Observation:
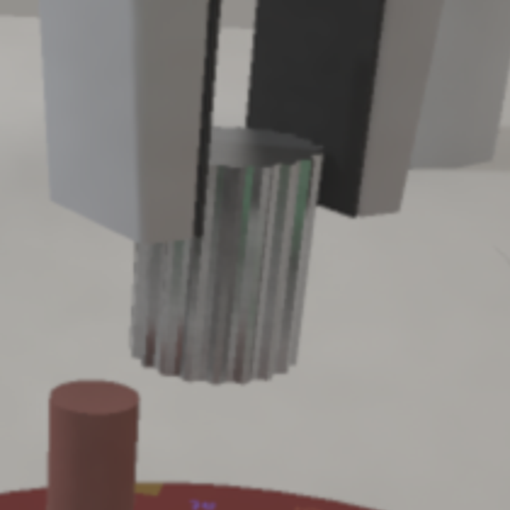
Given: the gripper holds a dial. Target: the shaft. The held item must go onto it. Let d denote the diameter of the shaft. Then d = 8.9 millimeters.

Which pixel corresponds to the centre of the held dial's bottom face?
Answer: (212, 352)
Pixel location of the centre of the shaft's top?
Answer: (94, 396)
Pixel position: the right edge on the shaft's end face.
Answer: (140, 398)
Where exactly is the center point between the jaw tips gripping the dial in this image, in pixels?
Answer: (223, 205)
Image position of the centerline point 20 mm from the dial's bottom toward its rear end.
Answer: (230, 160)
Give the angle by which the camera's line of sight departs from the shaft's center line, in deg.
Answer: 68°
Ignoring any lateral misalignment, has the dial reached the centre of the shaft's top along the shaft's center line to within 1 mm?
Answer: yes
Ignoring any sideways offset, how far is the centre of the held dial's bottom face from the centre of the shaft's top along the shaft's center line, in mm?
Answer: 0 mm
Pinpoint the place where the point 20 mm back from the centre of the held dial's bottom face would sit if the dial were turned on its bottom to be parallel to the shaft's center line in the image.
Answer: (229, 158)
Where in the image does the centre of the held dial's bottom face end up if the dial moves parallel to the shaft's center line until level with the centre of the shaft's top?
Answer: (212, 355)
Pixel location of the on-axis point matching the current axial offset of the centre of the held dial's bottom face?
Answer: (94, 392)
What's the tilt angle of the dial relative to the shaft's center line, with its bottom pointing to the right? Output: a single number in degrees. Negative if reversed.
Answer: 0
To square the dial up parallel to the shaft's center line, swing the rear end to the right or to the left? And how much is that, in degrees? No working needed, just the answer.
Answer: 0°
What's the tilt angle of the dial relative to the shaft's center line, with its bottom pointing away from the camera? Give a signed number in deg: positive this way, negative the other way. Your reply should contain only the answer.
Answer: 1
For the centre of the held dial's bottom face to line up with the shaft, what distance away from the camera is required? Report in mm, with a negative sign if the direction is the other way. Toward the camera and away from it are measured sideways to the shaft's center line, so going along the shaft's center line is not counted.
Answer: -13
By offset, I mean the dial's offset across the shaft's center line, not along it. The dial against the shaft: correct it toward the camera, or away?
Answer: toward the camera
